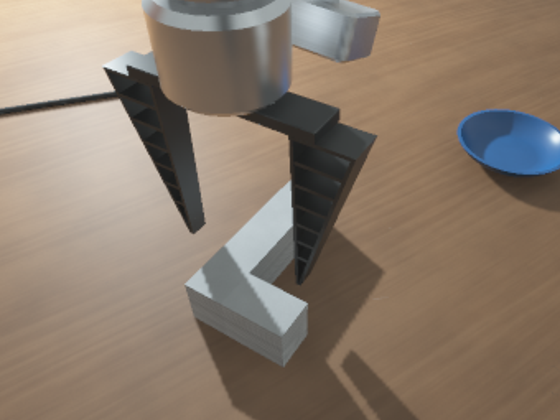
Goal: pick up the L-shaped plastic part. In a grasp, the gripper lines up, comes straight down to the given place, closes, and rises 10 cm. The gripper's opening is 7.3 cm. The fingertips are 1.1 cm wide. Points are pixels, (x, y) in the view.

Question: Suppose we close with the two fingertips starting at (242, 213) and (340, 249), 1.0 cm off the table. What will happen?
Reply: It's held firmly, and lifts cleanly.
